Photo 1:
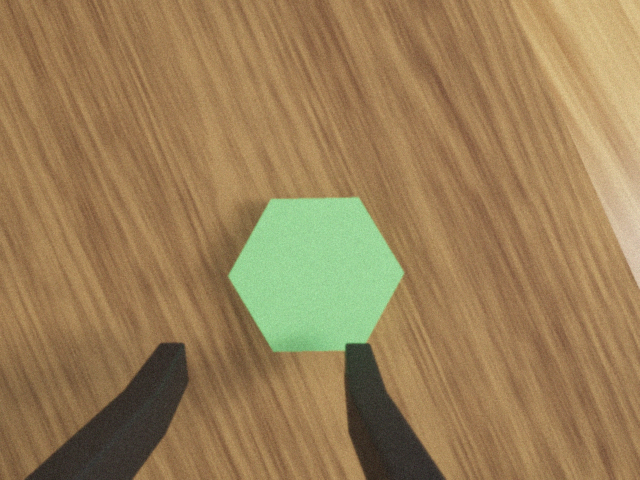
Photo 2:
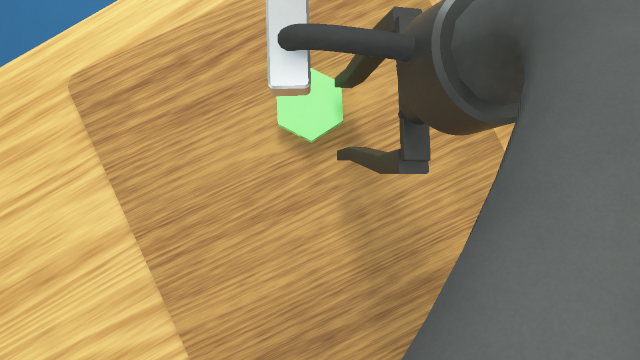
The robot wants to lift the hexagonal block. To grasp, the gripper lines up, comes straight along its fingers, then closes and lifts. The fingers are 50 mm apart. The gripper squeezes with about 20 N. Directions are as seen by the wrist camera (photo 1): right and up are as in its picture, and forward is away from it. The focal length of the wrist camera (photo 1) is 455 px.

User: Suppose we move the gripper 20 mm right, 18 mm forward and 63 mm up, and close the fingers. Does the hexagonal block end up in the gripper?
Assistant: No

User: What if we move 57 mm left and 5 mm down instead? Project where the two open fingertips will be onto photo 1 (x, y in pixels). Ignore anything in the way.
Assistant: (7, 379) and (164, 380)

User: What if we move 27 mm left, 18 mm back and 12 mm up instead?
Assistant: (69, 336) and (249, 337)

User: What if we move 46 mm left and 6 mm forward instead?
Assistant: (52, 359) and (203, 359)
